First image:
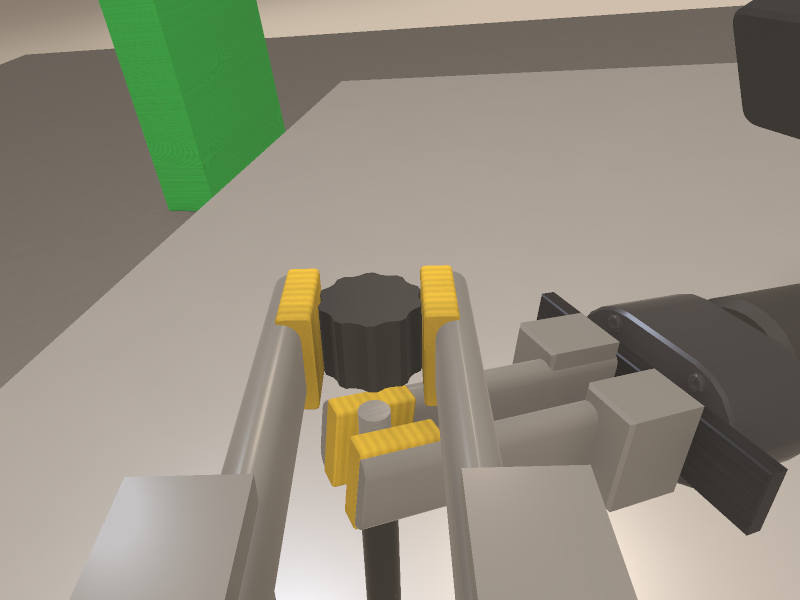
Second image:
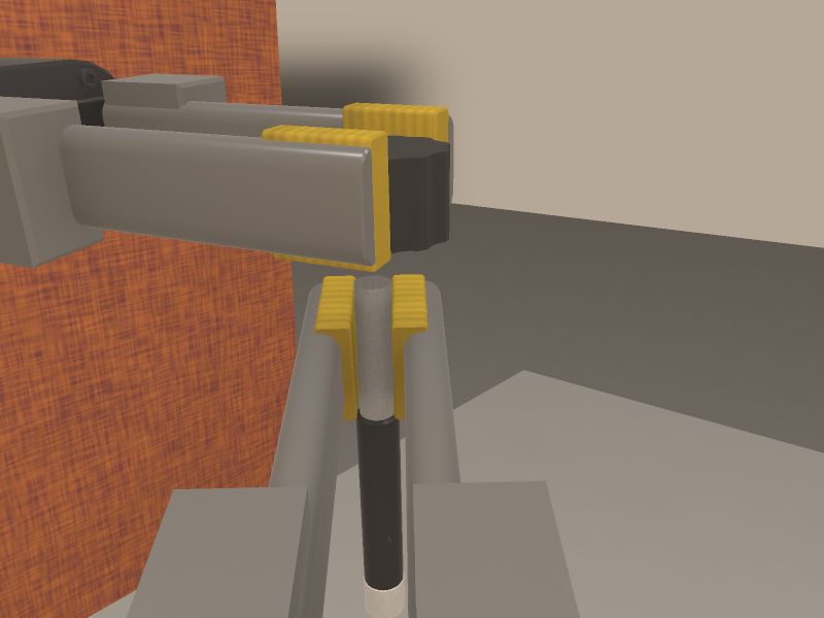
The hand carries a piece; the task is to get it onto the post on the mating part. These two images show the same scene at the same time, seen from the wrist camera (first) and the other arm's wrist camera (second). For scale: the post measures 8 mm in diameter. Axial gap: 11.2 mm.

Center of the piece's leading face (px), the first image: (373, 361)
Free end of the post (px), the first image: (374, 410)
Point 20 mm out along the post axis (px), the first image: (370, 342)
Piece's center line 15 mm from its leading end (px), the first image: (370, 307)
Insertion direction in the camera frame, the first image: [0.02, 0.86, 0.51]
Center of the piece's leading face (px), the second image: (391, 234)
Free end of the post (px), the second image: (372, 282)
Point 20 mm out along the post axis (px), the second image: (369, 189)
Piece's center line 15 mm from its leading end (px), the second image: (389, 160)
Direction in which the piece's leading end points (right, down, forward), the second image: [0.01, 0.92, 0.40]
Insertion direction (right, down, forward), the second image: [0.01, 0.92, 0.40]
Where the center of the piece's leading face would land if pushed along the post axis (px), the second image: (392, 285)
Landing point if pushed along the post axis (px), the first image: (375, 397)

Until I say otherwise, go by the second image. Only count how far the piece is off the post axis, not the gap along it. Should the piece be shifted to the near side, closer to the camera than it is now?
No
